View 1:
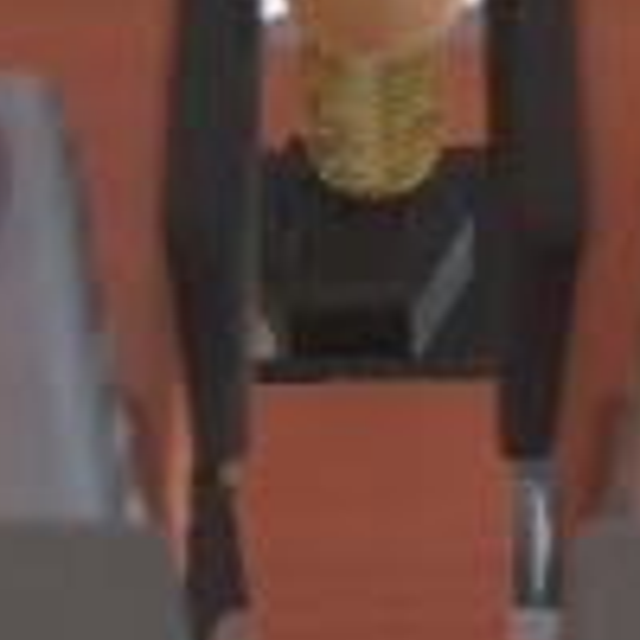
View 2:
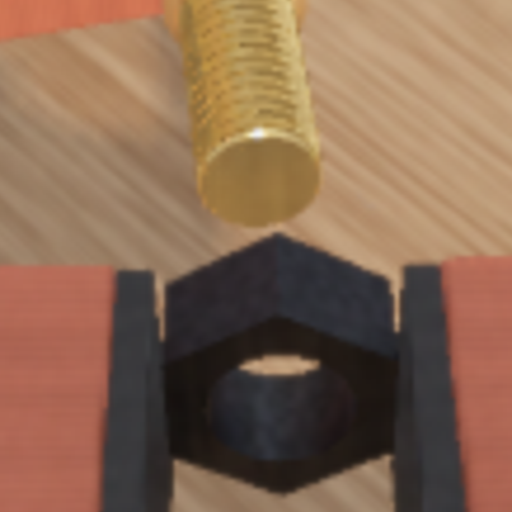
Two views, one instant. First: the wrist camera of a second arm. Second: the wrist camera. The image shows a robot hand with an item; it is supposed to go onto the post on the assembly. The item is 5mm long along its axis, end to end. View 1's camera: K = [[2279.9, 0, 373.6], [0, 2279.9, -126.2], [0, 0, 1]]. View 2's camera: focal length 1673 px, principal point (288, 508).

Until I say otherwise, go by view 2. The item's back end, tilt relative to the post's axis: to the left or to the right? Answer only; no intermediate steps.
left
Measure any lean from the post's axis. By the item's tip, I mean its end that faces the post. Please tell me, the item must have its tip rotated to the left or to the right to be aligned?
To the left.
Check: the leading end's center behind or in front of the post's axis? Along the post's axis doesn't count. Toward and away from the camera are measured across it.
behind
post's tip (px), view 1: (374, 138)
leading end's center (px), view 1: (349, 218)
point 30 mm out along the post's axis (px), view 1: (374, 406)
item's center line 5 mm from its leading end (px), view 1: (354, 274)
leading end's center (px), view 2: (279, 323)
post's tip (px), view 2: (260, 183)
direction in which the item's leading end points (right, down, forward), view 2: [-0.02, -0.77, 0.63]
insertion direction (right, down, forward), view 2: [-0.11, -0.79, 0.60]
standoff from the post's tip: 7.7 mm
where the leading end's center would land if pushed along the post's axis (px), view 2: (262, 201)
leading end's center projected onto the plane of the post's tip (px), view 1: (347, 137)
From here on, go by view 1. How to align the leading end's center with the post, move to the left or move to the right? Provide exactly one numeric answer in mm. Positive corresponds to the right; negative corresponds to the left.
1.1
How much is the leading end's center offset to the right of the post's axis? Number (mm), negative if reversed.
-1.1
